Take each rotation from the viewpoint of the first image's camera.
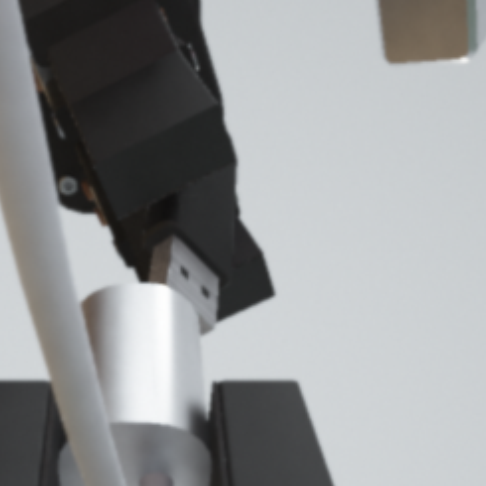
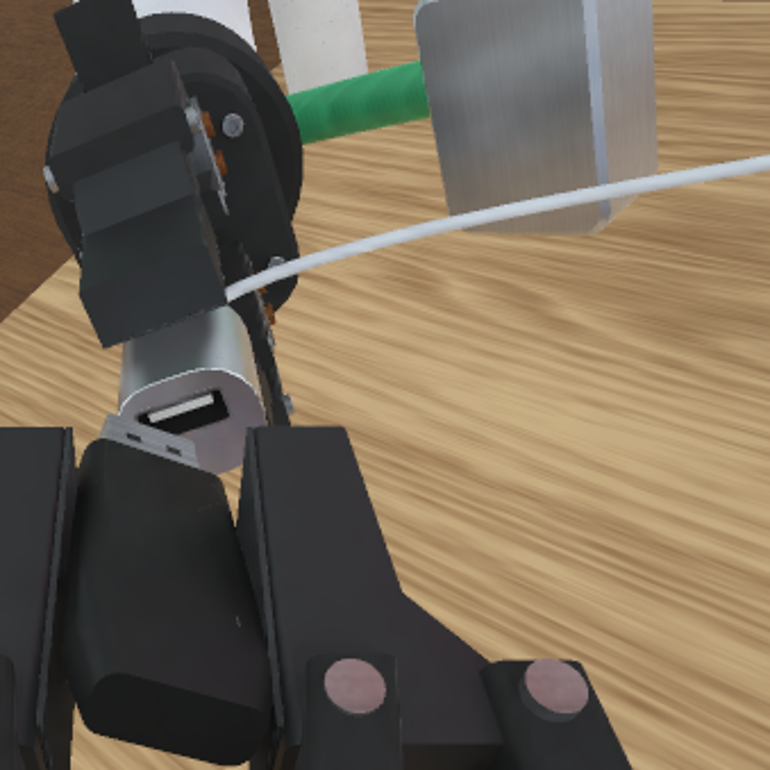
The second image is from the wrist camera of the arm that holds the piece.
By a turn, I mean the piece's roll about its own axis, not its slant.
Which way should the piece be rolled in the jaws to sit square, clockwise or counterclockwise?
Clockwise
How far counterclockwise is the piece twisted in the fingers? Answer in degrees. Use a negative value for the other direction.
21.4
